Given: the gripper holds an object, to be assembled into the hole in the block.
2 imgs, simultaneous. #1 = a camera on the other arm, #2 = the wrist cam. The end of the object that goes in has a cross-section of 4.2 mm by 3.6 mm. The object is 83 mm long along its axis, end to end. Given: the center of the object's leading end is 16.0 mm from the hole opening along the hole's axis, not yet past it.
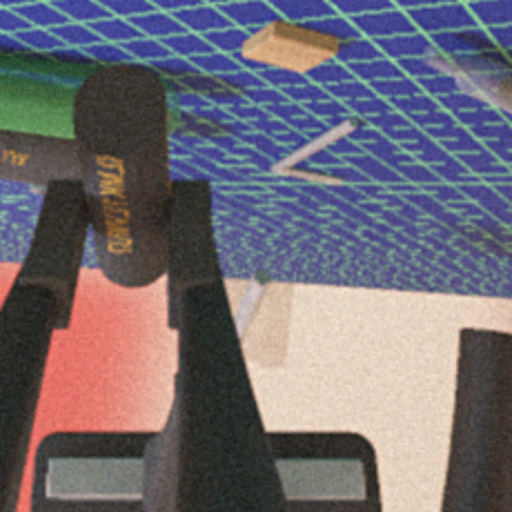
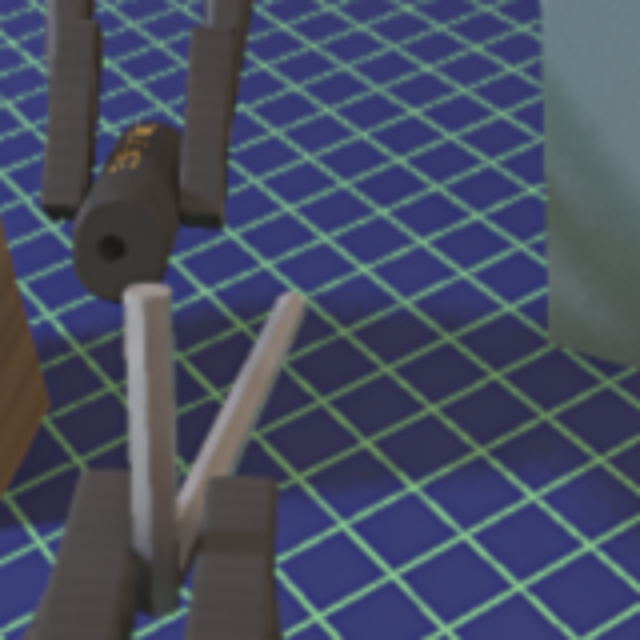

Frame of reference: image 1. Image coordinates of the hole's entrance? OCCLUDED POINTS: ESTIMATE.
(128, 250)
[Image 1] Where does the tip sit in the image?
(262, 277)
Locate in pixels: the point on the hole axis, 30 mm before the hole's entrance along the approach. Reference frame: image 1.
(135, 311)
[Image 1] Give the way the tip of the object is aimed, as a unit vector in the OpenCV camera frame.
[0.12, -0.59, -0.80]
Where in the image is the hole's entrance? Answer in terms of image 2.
(111, 248)
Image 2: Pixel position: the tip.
(292, 305)
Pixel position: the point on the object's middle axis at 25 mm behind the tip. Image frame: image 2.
(261, 369)
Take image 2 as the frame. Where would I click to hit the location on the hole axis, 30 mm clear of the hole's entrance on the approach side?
(81, 318)
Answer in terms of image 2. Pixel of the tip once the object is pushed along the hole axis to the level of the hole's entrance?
(294, 268)
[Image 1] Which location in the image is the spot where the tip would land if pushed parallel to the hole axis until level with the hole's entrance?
(268, 242)
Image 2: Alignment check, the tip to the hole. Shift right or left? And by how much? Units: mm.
27 mm left
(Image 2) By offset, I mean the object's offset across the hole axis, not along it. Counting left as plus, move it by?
27 mm
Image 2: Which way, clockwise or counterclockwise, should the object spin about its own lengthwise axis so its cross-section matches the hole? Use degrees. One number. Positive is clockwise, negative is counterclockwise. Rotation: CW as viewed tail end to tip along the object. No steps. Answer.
+3
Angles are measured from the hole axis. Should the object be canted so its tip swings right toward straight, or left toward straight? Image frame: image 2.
Left
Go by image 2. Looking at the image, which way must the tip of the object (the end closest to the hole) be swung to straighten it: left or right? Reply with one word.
left
